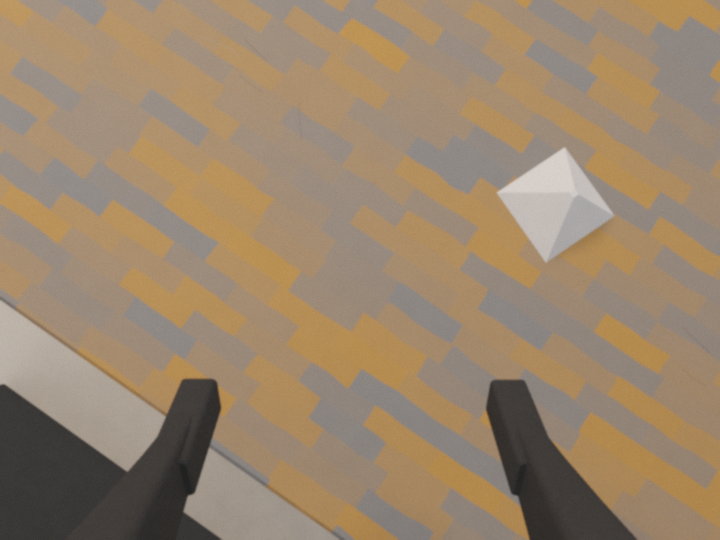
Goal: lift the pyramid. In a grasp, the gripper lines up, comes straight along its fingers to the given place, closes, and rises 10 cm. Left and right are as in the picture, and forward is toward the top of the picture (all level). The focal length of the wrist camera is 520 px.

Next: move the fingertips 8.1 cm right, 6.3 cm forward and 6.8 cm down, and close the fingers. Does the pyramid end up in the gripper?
No

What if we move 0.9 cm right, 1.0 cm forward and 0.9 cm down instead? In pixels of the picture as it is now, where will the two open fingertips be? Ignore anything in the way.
(265, 350) and (512, 351)

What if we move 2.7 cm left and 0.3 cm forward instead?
(106, 380) and (374, 381)

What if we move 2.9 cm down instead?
(245, 380) and (462, 381)

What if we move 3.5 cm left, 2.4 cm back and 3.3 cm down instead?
(129, 461) and (346, 462)

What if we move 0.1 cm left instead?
(213, 395) and (481, 395)

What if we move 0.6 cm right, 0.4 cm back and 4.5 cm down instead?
(271, 388) and (470, 389)

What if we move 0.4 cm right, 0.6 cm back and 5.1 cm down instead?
(271, 391) and (462, 391)

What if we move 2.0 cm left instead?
(136, 394) and (405, 395)
